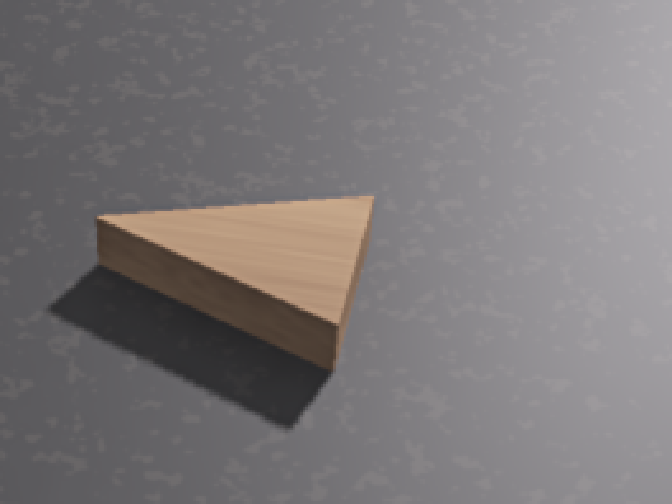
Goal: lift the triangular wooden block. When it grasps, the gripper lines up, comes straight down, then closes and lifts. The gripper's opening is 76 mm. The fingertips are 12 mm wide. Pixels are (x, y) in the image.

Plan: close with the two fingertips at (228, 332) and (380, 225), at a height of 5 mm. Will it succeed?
Yes
